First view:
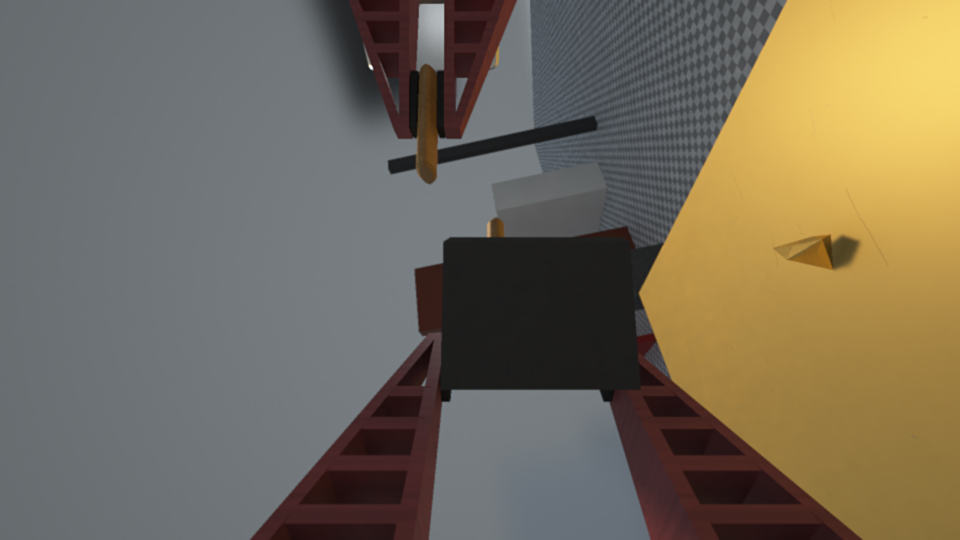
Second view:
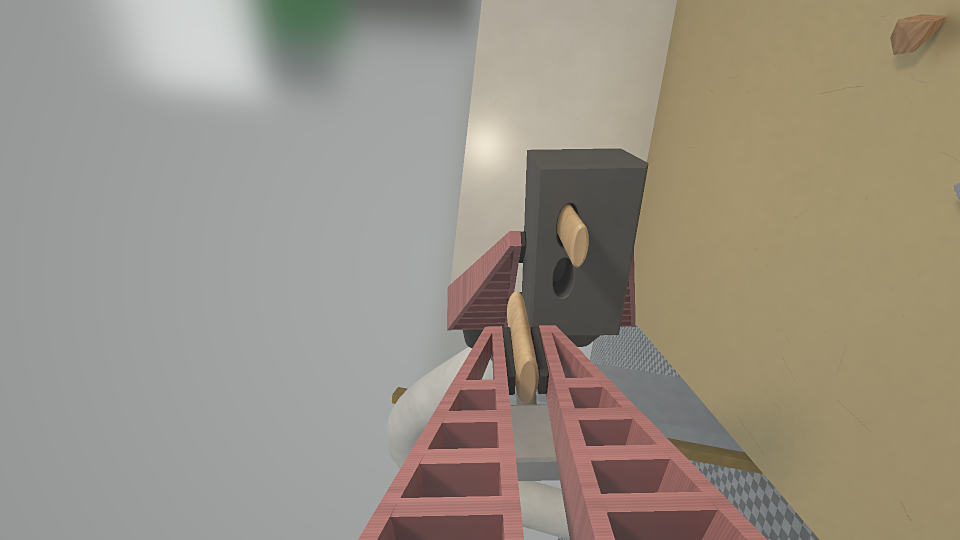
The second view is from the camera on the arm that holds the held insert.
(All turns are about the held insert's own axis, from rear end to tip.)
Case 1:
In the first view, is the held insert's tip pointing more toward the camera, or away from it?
toward
